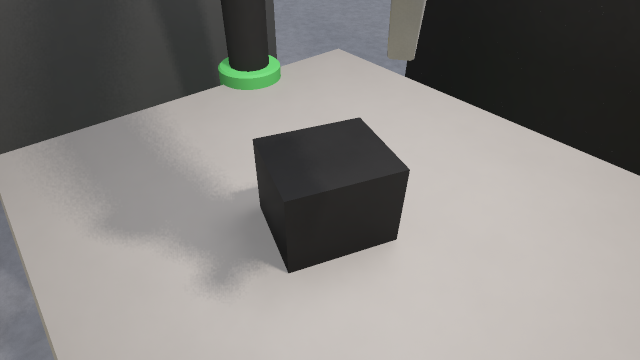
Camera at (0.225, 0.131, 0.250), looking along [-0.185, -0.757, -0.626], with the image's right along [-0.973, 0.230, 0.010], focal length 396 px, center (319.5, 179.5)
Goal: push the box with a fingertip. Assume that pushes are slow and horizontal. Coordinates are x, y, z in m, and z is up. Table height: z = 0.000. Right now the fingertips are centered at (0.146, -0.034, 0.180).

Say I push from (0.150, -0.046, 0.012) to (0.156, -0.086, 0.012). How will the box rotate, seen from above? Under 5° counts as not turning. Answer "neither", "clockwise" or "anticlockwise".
neither
